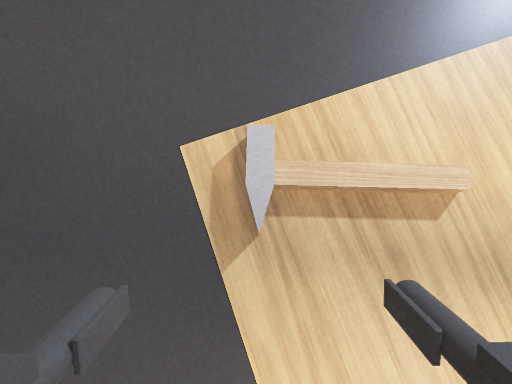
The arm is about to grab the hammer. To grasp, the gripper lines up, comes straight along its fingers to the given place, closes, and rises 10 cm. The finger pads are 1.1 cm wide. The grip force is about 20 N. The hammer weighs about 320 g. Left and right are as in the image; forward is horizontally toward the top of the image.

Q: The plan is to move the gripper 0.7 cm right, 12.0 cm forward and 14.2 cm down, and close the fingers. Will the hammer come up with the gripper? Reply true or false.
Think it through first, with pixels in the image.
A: Open fingertips: [207, 136] and [320, 134]
Their height above the table: 1.7 cm
Way in: clear.
The fingers overlap it by 0.8 cm from their tips.
Width at the pads: 2.3 cm
Once gripped, the pads press on it head-on.
Weight: about 320 g
Center of mass: [271, 171]
The pads can hold that.
Answer: true
